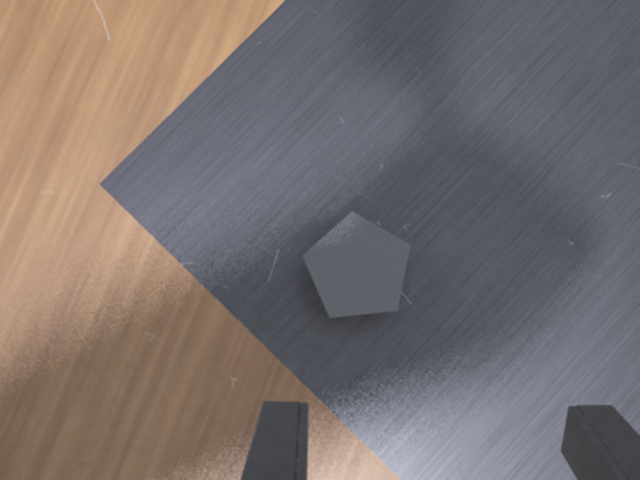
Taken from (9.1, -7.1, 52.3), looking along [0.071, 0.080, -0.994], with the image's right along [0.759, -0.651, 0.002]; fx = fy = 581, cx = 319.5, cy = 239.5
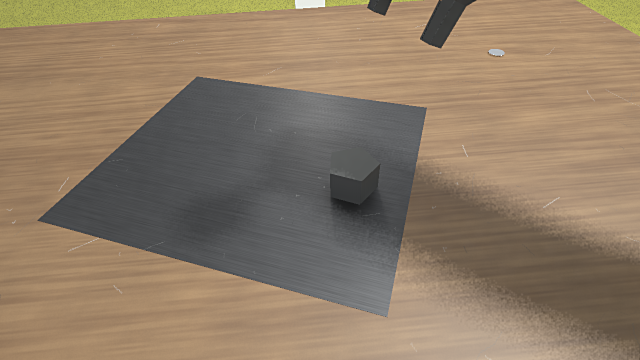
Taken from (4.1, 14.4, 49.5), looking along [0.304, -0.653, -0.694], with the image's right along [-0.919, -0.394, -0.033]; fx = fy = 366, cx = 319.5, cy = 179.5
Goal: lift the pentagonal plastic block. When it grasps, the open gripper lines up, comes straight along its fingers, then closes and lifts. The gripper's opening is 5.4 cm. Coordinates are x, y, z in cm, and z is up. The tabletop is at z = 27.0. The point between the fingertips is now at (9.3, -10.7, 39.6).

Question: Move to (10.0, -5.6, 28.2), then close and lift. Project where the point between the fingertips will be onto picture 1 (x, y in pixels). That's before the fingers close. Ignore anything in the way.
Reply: (312, 260)

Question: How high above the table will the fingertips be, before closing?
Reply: 1.2 cm

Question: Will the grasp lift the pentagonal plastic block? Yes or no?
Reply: No
